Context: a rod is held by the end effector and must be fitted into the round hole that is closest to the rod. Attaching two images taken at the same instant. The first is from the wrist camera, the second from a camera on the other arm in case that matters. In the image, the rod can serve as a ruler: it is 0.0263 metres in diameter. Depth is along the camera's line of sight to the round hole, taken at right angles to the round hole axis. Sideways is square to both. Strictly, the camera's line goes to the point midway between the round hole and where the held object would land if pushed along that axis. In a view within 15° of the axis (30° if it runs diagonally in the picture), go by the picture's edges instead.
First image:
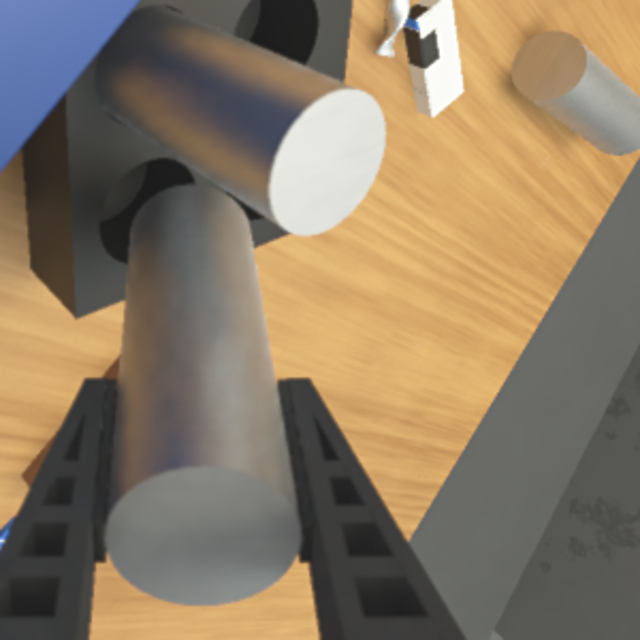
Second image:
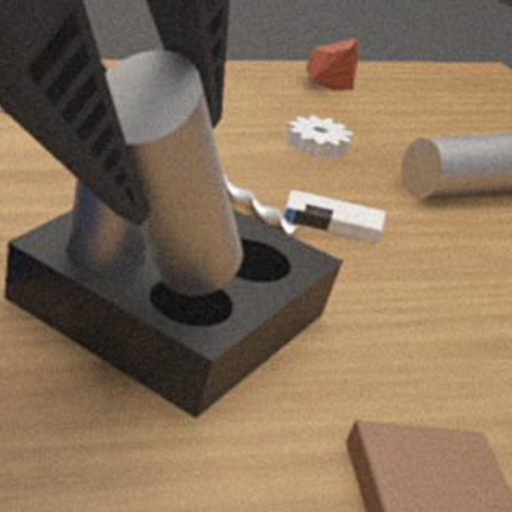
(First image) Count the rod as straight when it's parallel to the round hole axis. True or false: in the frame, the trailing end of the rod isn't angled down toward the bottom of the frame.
False
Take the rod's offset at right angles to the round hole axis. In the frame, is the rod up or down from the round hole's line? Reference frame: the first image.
It's up from the line in the frame.
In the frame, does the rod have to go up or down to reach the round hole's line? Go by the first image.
It has to go down in the frame.
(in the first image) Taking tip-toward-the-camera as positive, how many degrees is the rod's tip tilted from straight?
-26 degrees
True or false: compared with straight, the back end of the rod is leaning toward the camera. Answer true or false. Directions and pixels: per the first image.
true
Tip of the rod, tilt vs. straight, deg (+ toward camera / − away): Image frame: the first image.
-26°
